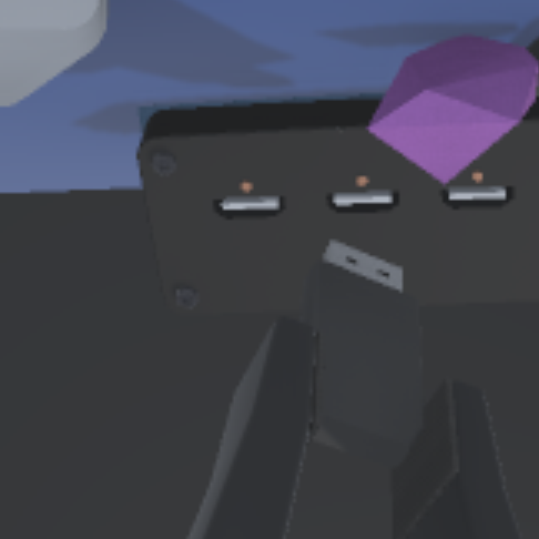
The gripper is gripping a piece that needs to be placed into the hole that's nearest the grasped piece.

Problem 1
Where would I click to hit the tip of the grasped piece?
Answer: [361, 263]
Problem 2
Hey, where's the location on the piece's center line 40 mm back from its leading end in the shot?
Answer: [359, 411]
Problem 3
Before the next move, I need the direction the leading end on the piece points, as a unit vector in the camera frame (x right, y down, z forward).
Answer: [0.01, -0.58, 0.81]
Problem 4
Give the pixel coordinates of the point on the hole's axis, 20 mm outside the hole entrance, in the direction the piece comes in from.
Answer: [363, 261]
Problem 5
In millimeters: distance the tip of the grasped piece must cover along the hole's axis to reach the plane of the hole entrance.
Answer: 24 mm
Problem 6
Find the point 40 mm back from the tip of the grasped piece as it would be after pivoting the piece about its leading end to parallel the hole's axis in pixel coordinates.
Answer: [362, 417]
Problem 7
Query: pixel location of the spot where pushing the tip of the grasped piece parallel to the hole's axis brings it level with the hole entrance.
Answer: [361, 190]
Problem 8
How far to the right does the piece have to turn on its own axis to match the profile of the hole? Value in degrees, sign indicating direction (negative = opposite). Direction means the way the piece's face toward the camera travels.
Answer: -28.9
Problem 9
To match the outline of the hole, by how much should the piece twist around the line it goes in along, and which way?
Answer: Anticlockwise, 28.9°.
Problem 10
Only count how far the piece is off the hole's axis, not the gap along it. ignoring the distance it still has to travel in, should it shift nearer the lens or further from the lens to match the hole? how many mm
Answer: further from the lens, 3 mm
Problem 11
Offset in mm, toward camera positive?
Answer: 3 mm
